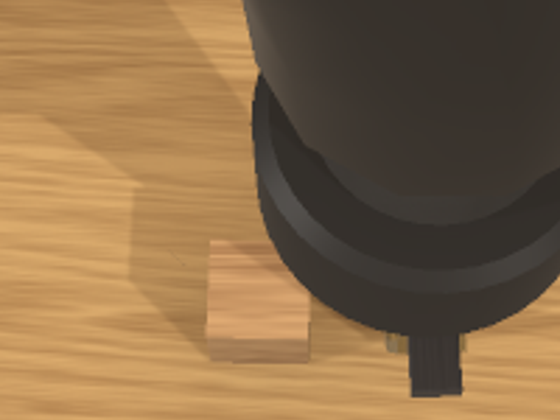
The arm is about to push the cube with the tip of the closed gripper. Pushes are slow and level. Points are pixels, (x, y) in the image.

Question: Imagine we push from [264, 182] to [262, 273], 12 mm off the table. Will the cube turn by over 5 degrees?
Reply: No
